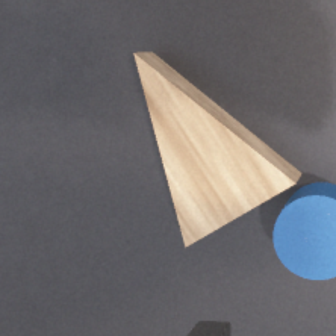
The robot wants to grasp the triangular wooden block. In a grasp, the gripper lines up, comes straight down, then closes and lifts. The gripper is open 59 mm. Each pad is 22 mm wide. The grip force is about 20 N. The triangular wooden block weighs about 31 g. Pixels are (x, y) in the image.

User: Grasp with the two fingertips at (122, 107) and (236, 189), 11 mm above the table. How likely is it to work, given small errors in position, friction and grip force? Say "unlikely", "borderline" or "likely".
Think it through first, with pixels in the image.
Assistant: Way in: a finger hits the triangular wooden block at (257, 183).
Answer: unlikely
